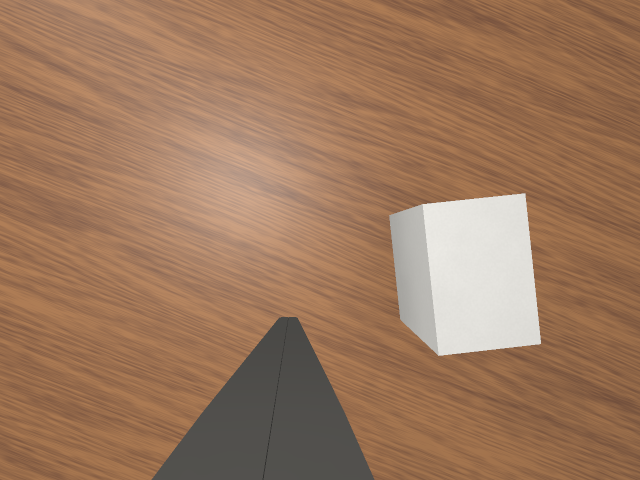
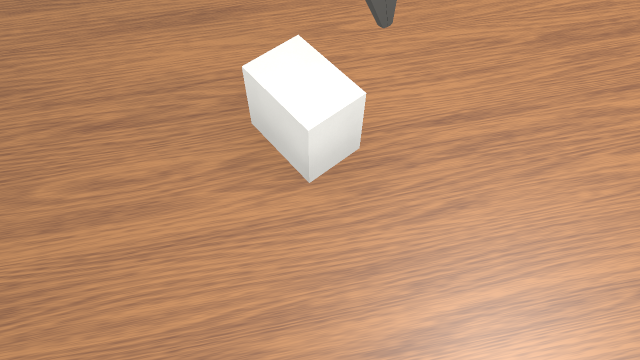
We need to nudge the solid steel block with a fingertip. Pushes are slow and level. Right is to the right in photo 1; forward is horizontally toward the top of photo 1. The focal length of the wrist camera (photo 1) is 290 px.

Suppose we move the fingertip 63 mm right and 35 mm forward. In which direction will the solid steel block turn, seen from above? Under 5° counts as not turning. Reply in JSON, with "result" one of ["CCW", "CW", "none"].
{"result": "CW"}

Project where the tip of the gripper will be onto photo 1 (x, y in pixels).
(451, 229)

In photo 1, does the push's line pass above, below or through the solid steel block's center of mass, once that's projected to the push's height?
Above it

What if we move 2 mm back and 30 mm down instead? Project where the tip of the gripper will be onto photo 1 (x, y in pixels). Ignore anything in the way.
(294, 307)
